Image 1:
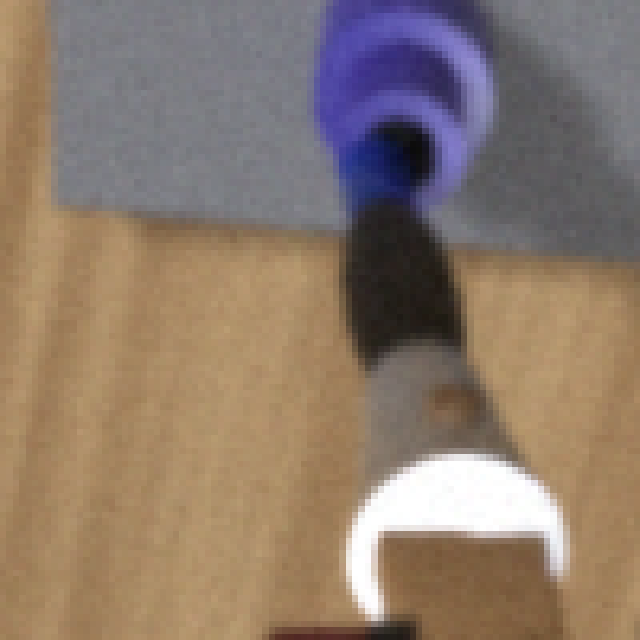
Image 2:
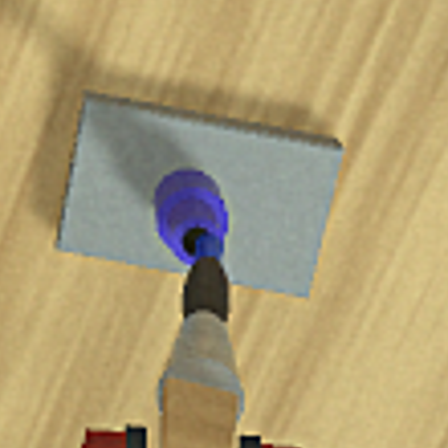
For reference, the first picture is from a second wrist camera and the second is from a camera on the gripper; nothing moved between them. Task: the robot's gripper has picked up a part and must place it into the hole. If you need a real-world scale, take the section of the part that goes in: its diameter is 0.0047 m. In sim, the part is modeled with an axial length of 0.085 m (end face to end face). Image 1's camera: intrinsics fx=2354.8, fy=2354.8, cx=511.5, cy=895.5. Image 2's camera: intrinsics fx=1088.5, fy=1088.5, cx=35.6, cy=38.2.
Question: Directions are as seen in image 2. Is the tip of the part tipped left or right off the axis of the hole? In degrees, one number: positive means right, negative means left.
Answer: 6

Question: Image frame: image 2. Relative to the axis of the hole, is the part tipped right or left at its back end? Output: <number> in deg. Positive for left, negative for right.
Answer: 6

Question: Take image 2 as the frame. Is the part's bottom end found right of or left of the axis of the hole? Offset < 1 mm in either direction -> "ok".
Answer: Right
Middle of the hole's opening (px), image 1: (399, 155)
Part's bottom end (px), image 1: (372, 169)
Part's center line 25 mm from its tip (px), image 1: (407, 329)
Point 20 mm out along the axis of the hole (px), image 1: (392, 281)
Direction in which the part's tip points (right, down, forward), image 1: [-0.13, -0.62, 0.77]
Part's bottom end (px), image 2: (209, 245)
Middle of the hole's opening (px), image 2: (197, 242)
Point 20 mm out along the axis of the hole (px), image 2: (208, 289)
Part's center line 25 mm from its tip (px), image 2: (205, 307)
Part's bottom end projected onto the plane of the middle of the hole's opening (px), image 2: (208, 241)
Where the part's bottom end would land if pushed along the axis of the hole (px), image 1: (372, 158)
